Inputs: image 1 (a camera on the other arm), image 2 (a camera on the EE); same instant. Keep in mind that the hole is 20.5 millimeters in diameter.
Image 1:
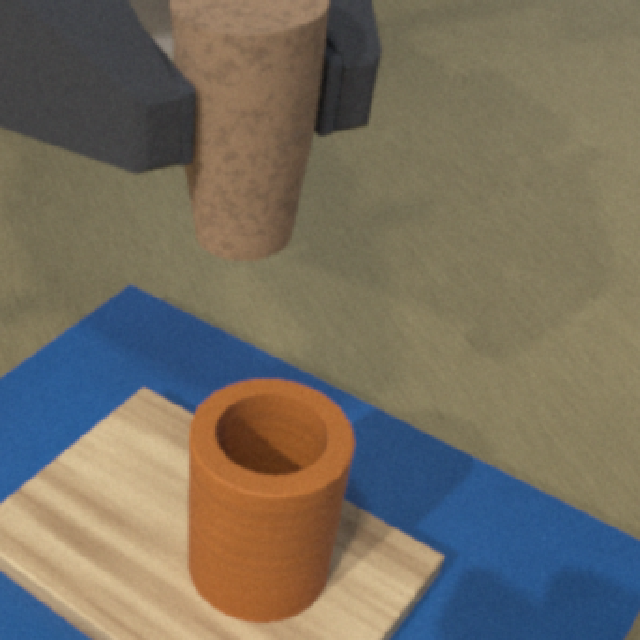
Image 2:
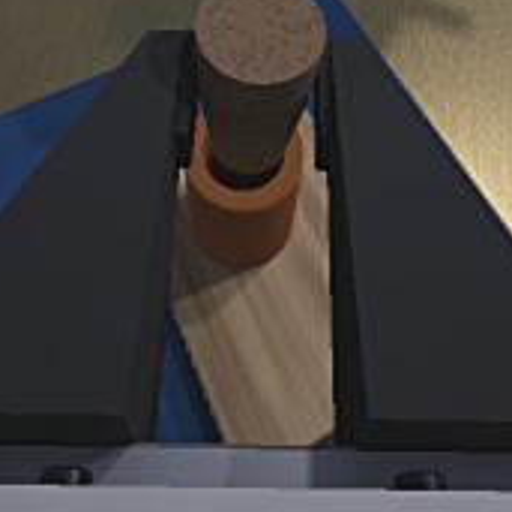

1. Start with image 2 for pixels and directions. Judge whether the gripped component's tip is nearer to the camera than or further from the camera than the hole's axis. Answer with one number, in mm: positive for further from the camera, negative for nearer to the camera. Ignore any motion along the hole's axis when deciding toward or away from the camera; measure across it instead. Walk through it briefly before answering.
Image 2: lower end at (249, 135), hole at (243, 150)
Image 1: lower end at (243, 232), hole at (271, 433)
Let g be the gap along the axis, d the offset away from image 2's camera, and s the offset to the right in image 2
s ≈ 1.0 mm
In image 2 it looks 2.9 mm out along the axis: 0.44 g + 0.9 d - 0.01 s = 2.9
In image 1 it looks 32.1 mm out along the axis: 0.7 g - 0.61 d - 0.37 s = 32.1
Solving: g = 34.5 mm, d = -13.6 mm
Final answer: -13.6

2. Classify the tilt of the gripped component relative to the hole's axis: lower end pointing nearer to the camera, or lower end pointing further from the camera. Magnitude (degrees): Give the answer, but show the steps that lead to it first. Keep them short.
If it were straight, the gripped component would be seen about 27° from end-on
It's seen about 27° from end-on
Its rear end leans 27 - 27 = 0°
Final answer: 0 degrees

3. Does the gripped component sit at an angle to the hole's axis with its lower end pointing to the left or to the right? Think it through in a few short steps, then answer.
Lower end at (249, 135)
30 mm back along its center line: (258, 48)
If it were straight, that would be at (252, 49)
The difference has a component of 6.2 px to the right
At about 5.94 px/mm, that's 6.2 / 5.94 = 1.0 mm
Its rear end leans asin(1.0 / 30) = 2° that way, so its lower end points to the left
Final answer: left

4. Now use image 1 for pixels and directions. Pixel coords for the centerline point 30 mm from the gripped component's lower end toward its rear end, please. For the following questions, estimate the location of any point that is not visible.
(248, 48)

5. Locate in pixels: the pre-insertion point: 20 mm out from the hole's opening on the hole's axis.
(280, 348)

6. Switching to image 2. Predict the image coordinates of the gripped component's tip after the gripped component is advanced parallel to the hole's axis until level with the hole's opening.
(246, 205)

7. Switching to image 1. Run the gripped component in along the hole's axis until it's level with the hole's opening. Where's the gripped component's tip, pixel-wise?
(234, 387)

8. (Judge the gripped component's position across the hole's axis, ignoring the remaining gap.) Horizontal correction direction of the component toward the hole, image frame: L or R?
R
